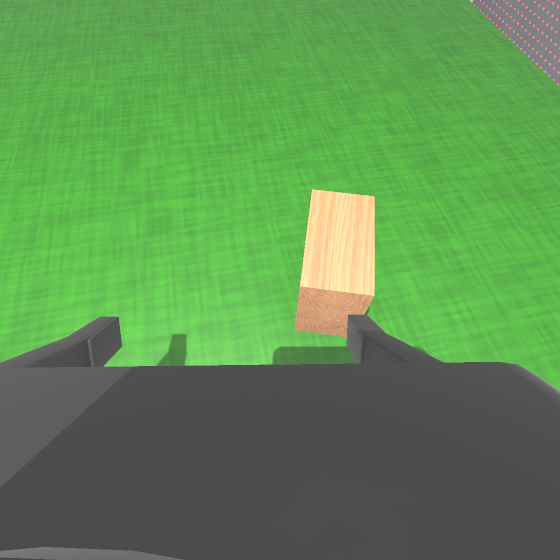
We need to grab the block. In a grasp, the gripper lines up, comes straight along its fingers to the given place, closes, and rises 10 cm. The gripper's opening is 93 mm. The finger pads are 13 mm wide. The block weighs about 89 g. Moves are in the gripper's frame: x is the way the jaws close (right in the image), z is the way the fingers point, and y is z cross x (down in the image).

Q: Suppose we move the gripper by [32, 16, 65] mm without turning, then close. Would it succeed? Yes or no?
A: No

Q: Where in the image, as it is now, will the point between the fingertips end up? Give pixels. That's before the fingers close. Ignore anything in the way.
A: [299, 312]

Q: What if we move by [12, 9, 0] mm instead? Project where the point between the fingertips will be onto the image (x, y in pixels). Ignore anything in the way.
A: [263, 349]

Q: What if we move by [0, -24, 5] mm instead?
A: [234, 270]
